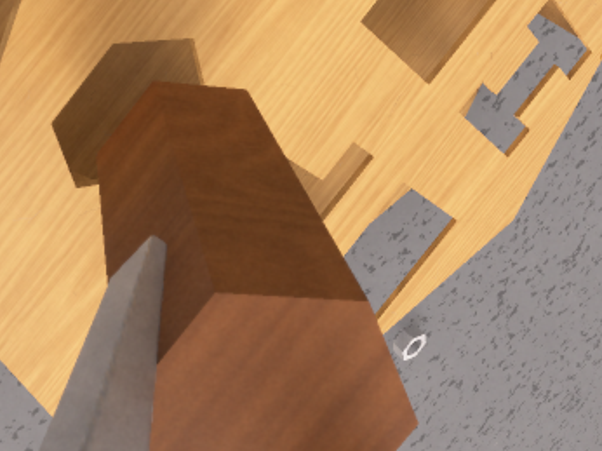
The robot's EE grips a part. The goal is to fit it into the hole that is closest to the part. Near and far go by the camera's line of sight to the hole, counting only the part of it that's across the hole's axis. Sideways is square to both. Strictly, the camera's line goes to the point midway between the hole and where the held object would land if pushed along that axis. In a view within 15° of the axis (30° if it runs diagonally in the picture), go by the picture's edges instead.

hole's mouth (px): [134, 113]
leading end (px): [189, 162]
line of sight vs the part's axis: 21°
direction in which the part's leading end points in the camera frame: [-0.16, -0.27, 0.95]
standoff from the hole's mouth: 20.1 mm
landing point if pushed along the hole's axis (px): [139, 112]
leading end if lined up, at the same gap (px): [184, 163]
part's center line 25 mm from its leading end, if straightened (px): [261, 232]
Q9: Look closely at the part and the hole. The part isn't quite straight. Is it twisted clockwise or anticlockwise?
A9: anticlockwise
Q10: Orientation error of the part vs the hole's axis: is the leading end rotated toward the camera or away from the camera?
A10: away
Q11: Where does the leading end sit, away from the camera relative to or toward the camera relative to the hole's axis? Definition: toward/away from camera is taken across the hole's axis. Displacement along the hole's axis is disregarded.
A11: away
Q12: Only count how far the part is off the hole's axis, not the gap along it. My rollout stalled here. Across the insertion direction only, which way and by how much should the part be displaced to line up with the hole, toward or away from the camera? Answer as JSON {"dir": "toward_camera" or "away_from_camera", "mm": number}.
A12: {"dir": "toward_camera", "mm": 1.0}
